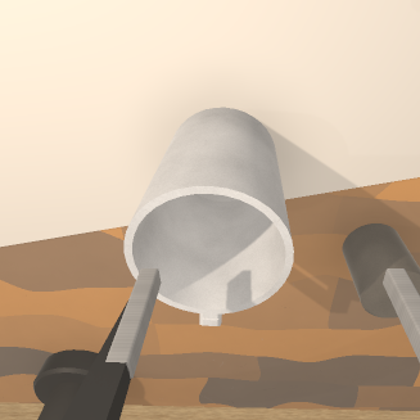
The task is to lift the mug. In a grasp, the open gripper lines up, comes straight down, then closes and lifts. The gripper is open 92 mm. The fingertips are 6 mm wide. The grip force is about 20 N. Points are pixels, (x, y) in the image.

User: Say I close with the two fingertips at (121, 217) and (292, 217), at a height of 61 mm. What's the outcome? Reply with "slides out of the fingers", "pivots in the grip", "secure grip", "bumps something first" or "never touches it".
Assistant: secure grip
